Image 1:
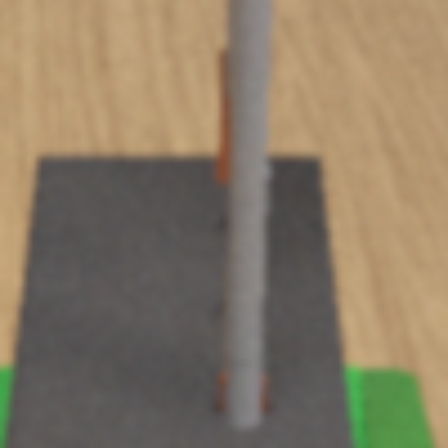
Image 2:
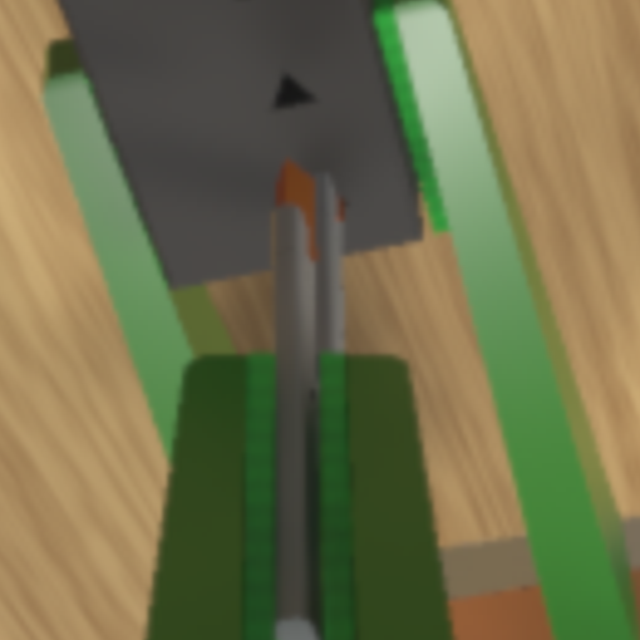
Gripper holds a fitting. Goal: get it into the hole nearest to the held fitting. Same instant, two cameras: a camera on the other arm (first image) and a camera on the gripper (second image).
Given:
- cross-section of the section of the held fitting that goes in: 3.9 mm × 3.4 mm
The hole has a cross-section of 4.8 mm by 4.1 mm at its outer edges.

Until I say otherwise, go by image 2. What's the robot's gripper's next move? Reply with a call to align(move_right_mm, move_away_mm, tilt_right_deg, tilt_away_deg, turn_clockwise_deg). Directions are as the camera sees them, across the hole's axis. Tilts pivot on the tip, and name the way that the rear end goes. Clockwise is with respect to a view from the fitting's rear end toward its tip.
align(0.0, 0.1, 0, 0, 0)
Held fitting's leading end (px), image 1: (240, 176)
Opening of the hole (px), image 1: (237, 304)
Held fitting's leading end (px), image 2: (291, 173)
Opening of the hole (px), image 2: (291, 94)
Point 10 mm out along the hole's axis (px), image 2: (291, 156)
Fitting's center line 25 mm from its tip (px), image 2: (295, 352)
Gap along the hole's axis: 13 mm
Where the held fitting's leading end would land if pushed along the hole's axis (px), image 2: (290, 93)
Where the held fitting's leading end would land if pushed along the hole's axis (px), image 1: (237, 304)
